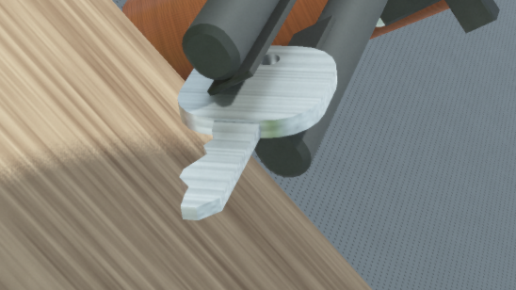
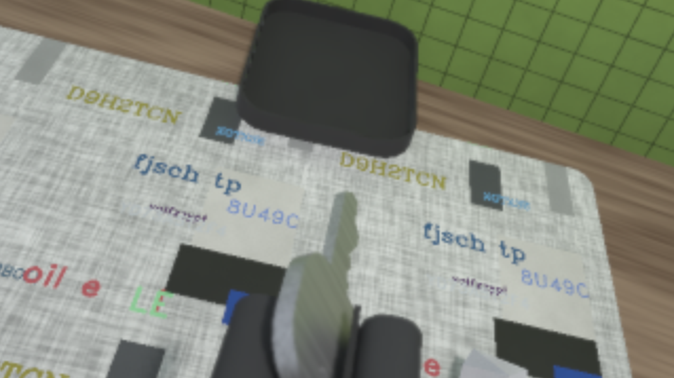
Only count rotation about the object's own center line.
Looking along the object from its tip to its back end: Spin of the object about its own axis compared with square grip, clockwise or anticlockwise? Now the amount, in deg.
29 deg clockwise
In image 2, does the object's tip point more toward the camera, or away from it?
away
